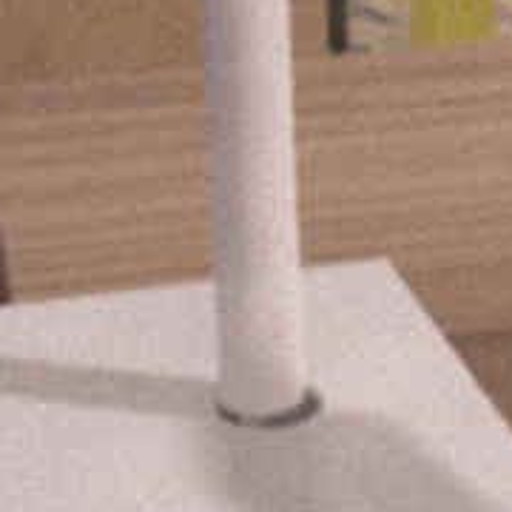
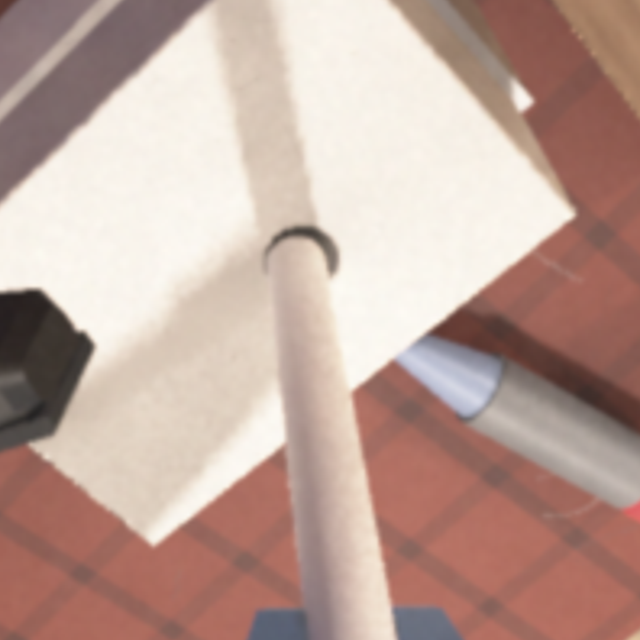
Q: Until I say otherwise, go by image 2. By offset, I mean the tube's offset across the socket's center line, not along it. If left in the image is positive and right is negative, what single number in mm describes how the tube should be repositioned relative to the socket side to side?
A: -1 mm

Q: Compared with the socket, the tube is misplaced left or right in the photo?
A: Left

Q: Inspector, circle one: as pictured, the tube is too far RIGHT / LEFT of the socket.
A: Left
